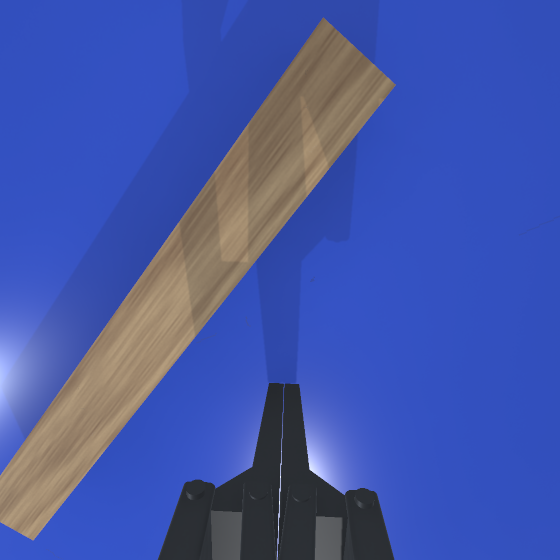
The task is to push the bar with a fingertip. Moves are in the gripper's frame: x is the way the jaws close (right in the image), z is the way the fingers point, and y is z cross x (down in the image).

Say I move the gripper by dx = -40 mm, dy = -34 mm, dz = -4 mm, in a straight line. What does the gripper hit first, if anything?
The bar

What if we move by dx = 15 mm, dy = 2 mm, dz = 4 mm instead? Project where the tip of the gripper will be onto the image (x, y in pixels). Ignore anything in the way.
(320, 410)

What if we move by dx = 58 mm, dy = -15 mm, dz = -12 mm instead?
(454, 401)
